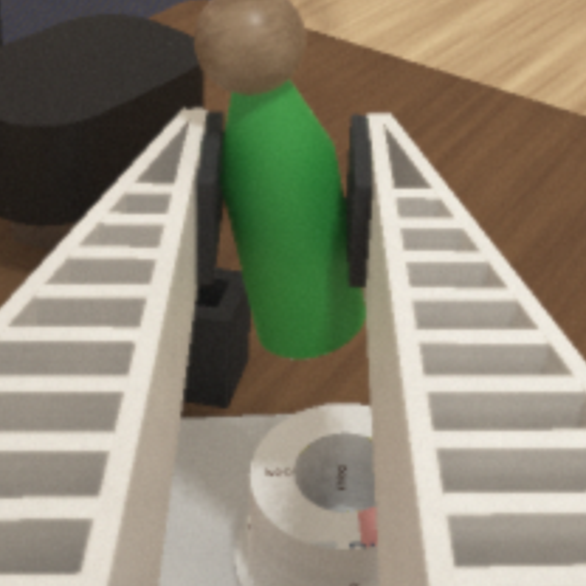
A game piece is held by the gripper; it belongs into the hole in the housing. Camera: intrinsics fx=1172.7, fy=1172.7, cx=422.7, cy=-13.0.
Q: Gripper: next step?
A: Swing the game piece's tail end 12° right, pivoting on its bottom. Shift the game piece 6.4 mm right and 3.0 mm to the far side. Then push it straight in.
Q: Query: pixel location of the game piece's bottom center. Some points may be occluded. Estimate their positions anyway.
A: (312, 323)
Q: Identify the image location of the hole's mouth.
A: (345, 471)
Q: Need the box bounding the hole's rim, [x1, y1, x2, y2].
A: [293, 433, 397, 512]
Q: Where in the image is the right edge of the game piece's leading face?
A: (363, 316)
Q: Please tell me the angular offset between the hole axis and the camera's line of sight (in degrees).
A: 45°
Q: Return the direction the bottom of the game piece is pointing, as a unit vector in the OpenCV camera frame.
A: [0.14, 0.91, 0.39]
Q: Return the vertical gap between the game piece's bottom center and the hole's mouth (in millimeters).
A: 30.7 mm
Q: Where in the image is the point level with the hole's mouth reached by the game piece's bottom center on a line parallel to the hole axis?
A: (304, 484)
